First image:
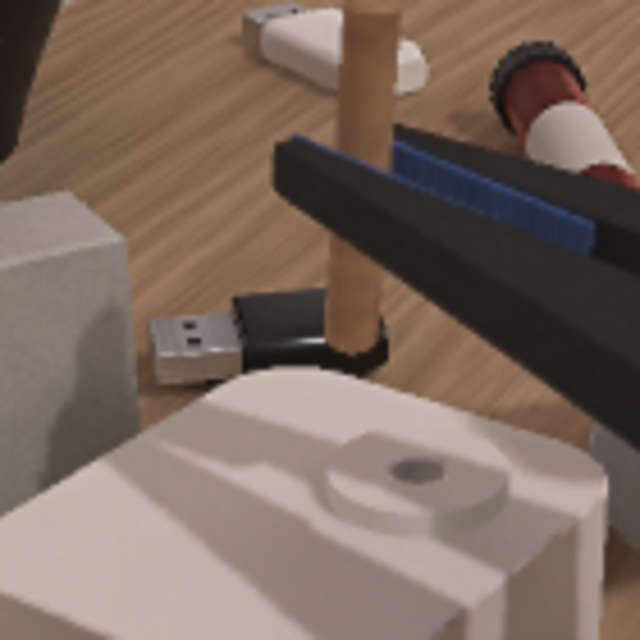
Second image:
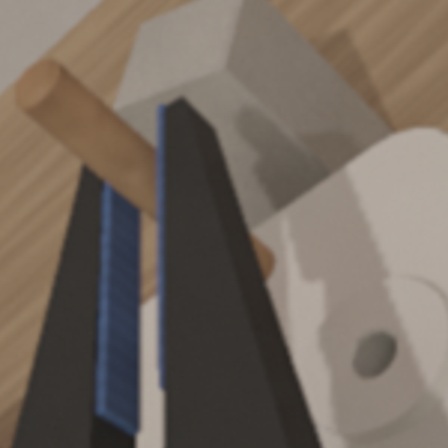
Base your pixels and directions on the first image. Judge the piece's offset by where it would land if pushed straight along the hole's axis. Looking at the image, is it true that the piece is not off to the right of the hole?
Yes
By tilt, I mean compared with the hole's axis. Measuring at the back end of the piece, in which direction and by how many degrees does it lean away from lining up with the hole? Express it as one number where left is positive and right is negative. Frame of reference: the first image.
-4°
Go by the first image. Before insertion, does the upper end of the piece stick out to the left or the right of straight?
right
